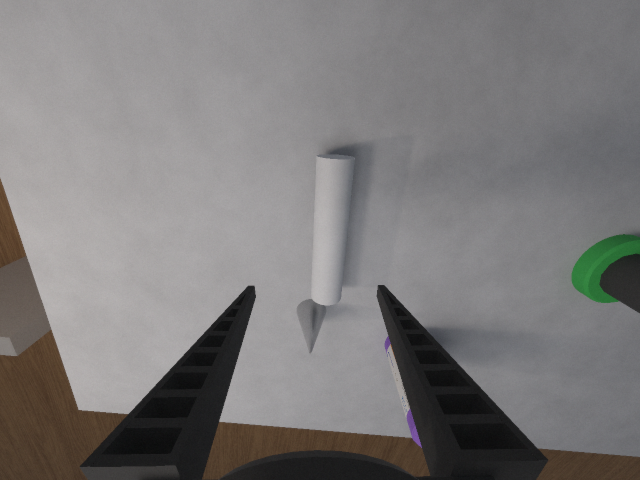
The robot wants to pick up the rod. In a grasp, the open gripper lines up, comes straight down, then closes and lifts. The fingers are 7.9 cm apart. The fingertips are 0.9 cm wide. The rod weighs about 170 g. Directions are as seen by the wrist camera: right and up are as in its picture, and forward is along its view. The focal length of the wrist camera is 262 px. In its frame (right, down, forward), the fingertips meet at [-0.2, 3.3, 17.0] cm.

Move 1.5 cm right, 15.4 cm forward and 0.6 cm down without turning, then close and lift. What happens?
It's held firmly, and lifts cleanly.

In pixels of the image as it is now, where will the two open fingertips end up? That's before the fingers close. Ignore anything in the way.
[298, 271] and [361, 271]

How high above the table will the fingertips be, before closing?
0.9 cm

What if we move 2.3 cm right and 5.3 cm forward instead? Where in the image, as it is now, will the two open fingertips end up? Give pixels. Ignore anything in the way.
[298, 279] and [391, 278]

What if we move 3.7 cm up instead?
[255, 233] and [377, 233]

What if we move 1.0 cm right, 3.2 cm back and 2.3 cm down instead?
[260, 348] and [410, 346]

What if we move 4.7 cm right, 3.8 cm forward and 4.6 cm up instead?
[326, 223] and [425, 223]
